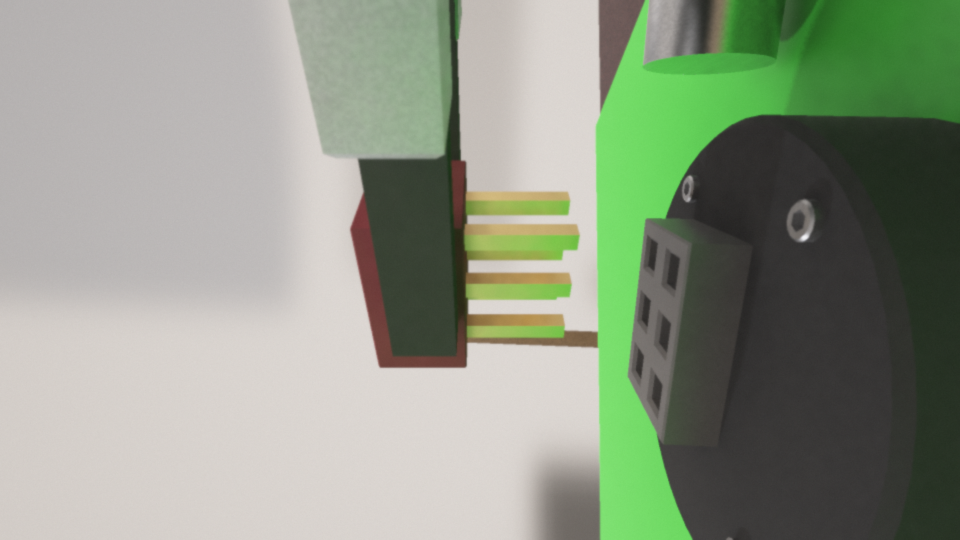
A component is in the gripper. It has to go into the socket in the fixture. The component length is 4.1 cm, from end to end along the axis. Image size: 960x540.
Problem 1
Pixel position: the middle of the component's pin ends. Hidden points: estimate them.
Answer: (565, 266)
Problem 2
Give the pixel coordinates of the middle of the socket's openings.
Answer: (652, 322)
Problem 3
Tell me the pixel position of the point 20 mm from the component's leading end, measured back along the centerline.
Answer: (472, 266)
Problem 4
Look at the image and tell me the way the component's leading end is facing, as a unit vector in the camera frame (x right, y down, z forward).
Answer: [1.00, 0.00, 0.00]
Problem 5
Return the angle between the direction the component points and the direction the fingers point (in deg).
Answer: 90.0
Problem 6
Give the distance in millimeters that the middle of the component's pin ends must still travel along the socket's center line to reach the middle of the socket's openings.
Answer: 16.2 mm
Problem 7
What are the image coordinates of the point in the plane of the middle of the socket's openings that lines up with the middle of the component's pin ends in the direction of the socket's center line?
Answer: (642, 268)
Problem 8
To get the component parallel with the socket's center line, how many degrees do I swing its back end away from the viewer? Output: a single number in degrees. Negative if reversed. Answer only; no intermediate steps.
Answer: 2.2
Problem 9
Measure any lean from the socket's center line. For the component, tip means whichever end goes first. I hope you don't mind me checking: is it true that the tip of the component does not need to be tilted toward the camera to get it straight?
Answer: No
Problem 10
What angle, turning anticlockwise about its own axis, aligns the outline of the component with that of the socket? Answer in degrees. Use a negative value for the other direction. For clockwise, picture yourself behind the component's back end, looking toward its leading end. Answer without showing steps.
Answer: 24.1
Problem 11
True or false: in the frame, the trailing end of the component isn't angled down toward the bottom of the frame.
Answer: False
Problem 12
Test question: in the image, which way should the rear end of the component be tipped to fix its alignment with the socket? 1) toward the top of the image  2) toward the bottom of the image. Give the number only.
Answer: 1
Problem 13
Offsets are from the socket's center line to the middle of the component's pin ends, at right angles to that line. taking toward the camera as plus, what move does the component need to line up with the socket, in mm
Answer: +7.5 mm
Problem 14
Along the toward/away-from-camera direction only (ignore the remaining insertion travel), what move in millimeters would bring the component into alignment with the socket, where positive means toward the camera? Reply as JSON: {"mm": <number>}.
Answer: {"mm": 7.5}
